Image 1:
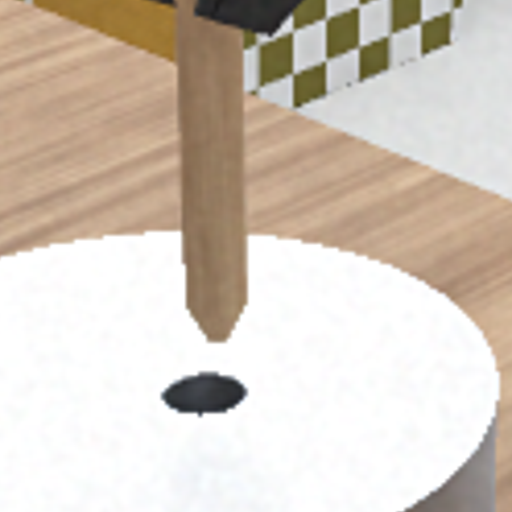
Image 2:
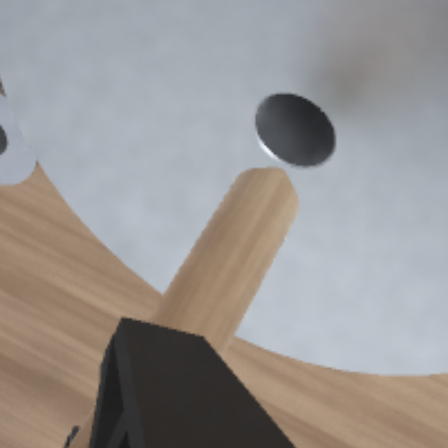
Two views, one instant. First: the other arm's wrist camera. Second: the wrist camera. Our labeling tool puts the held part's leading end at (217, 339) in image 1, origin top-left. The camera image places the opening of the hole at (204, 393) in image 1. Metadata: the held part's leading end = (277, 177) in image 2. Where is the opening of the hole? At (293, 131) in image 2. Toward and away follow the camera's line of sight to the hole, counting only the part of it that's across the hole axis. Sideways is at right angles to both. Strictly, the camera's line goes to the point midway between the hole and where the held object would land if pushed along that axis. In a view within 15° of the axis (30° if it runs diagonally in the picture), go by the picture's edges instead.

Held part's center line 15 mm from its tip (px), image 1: (213, 175)
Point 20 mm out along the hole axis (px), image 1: (201, 187)
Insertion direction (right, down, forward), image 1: [-0.06, 0.94, 0.33]
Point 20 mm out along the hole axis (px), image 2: (191, 275)
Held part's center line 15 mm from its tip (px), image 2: (217, 282)
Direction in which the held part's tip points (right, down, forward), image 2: [0.40, -0.36, 0.84]
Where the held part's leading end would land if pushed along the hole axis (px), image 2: (301, 142)
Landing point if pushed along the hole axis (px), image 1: (218, 393)
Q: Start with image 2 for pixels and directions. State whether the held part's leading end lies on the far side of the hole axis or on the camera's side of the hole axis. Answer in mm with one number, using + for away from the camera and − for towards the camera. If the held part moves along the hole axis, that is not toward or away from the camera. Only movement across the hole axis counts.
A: 0.5
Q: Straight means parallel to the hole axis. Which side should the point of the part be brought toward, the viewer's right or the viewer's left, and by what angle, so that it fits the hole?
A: The viewer's right, 3°
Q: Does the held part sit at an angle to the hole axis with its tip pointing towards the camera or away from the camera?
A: Away
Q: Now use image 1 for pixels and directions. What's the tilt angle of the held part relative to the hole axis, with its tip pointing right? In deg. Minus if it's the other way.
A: 1
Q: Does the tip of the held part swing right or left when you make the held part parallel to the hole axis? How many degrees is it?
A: 1 degree left
